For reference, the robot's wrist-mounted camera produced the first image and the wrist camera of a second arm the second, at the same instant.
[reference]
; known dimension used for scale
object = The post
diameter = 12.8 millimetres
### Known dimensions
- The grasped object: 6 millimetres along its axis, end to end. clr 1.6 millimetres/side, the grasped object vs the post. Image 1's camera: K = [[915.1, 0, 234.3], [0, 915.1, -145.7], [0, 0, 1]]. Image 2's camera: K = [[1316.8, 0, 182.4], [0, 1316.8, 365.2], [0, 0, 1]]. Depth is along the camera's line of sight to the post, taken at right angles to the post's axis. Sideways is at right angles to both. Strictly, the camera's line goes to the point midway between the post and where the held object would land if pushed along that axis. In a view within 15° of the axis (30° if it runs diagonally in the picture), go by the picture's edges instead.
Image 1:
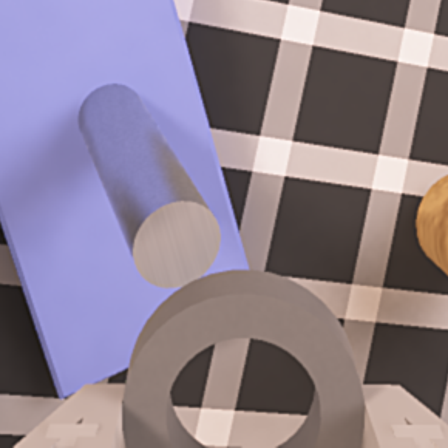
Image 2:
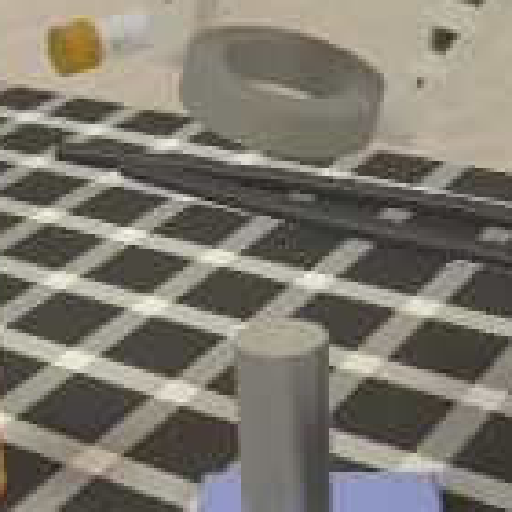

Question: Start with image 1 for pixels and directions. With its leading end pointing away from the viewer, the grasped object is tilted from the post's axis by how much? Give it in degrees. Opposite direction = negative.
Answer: 13
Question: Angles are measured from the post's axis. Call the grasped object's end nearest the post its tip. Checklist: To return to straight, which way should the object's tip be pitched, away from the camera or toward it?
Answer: The tip should be pitched 13° toward the camera.
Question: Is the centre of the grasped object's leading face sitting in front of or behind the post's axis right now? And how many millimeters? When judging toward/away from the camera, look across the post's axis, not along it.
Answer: In front, 0.9 mm
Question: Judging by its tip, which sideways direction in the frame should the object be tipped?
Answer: Left
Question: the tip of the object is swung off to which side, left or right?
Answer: right
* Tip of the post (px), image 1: [177, 244]
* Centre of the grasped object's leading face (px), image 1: [242, 382]
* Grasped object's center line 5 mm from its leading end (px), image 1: [243, 410]
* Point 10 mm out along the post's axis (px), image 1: [197, 283]
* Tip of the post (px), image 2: [280, 336]
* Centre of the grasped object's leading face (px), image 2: [276, 111]
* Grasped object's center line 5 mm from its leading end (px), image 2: [285, 74]
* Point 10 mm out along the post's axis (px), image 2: [277, 267]
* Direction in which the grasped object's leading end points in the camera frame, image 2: [-0.18, 0.79, 0.58]
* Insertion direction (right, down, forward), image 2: [0.07, 0.91, 0.41]
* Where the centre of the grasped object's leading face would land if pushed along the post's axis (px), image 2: [285, 338]
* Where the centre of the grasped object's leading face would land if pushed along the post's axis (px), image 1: [171, 242]
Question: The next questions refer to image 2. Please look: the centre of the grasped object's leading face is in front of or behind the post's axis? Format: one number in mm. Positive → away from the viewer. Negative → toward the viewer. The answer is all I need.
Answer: -0.8
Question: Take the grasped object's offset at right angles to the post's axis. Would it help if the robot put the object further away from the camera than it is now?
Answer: Yes
